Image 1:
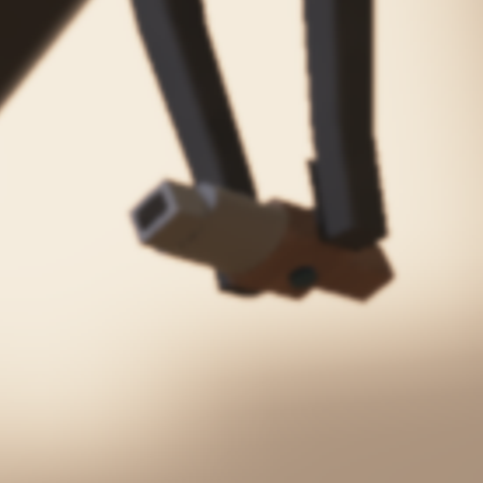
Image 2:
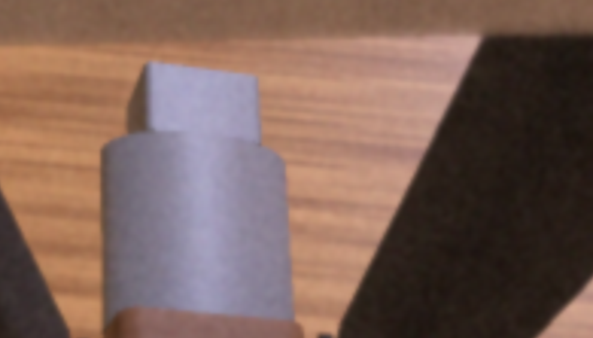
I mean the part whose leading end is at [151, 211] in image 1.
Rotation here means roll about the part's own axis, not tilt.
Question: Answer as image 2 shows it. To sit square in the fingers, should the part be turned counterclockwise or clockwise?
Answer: Counterclockwise

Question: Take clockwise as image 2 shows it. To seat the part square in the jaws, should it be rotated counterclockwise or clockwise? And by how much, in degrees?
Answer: 15 degrees counterclockwise

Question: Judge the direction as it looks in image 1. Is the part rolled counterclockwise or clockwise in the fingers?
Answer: Counterclockwise

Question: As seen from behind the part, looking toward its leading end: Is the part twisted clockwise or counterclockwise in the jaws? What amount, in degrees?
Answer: 15 degrees clockwise
